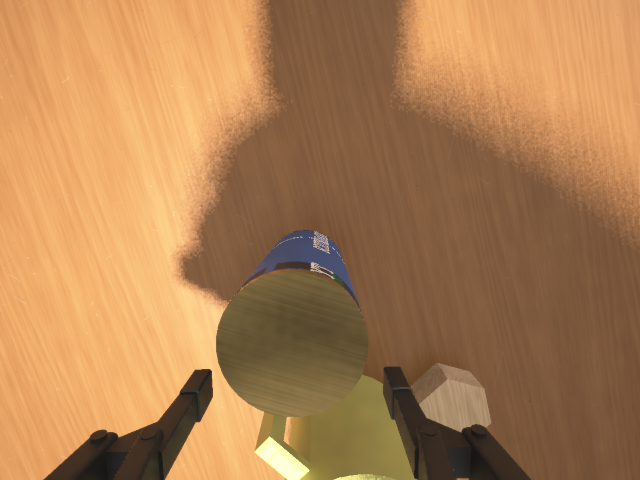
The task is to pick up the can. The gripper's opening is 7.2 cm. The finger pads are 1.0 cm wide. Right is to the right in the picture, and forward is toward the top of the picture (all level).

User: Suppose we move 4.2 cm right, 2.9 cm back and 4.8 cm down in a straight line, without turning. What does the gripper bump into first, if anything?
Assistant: Nothing
